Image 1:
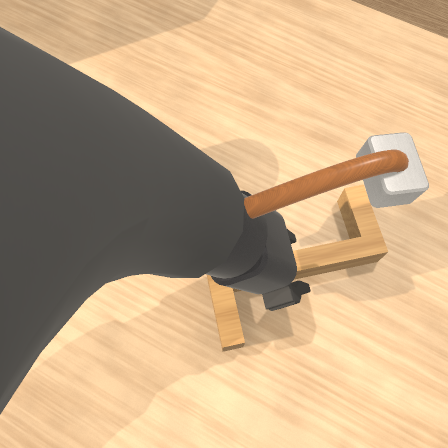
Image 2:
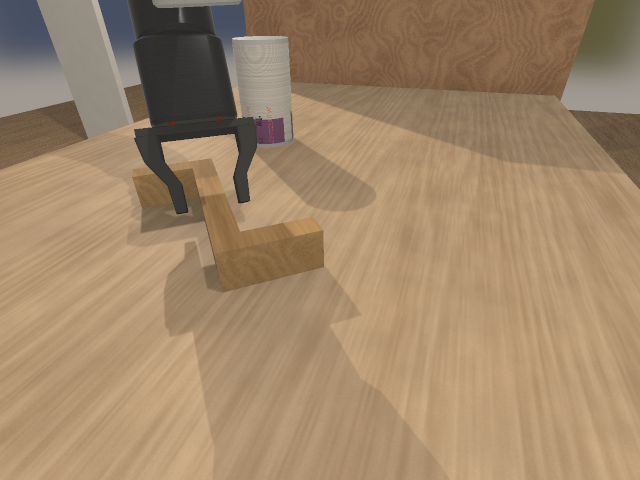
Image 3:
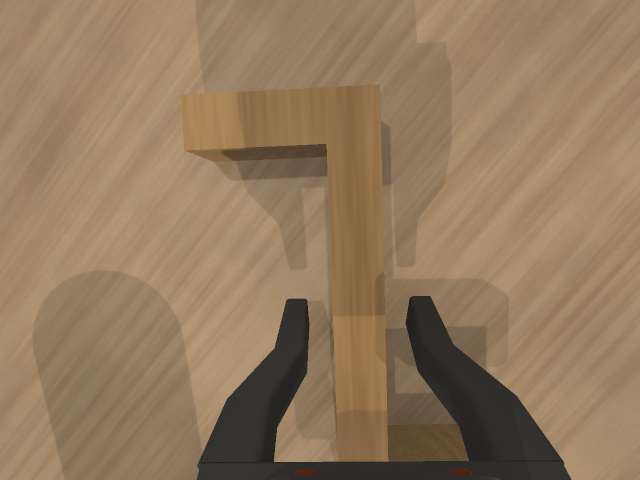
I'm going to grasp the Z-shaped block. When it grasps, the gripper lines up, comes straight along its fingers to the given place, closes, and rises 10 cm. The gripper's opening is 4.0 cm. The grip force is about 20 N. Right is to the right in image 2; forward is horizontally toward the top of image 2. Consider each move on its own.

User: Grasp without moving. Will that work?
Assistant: Yes.

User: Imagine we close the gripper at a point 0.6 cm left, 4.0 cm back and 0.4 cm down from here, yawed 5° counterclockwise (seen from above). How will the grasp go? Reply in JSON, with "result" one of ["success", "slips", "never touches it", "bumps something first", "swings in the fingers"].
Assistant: {"result": "bumps something first"}

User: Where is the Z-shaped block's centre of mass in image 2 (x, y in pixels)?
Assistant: (215, 211)

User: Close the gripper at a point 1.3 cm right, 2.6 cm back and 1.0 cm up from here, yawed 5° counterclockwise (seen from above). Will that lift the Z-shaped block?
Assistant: Yes

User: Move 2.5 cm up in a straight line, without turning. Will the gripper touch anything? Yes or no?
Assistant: No

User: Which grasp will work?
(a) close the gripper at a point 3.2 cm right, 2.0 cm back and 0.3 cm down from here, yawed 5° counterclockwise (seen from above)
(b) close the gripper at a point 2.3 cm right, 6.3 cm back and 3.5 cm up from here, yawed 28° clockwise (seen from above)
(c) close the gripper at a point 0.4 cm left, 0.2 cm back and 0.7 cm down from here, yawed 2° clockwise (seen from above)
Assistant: (c)

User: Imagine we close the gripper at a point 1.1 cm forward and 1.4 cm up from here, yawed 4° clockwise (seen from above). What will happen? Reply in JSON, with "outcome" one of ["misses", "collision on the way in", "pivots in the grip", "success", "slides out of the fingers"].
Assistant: {"outcome": "success"}

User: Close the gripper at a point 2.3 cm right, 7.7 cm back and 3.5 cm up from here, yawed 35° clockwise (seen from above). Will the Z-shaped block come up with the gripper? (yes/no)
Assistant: no

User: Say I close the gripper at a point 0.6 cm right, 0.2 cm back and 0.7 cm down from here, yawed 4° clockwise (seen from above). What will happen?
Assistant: It's held firmly, and lifts cleanly.

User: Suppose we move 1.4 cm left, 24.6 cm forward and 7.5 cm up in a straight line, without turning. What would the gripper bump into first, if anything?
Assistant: The Z-shaped block

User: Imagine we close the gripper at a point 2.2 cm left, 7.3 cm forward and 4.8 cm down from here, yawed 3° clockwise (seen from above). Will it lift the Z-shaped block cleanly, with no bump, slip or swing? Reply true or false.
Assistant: false

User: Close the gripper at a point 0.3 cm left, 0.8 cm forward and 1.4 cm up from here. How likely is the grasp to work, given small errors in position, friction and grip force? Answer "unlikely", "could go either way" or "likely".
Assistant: could go either way

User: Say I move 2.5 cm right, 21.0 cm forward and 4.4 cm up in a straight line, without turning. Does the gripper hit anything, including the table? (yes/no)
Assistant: yes
